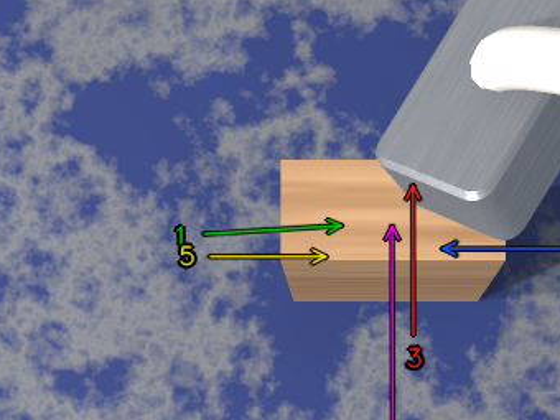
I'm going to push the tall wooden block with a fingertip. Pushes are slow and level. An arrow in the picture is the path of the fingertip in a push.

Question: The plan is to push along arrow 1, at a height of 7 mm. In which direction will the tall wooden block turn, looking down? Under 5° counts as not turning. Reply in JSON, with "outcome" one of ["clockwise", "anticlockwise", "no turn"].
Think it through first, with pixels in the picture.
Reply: The push goes from [204, 234] to [340, 225].
In the picture, it goes mostly right.
The center of mass is at [388, 237]. Projected to the push's height, it's at [386, 256].
The push's line passes above the center of mass.
Pushing right, above the center of mass, turns it clockwise.
Answer: {"outcome": "clockwise"}
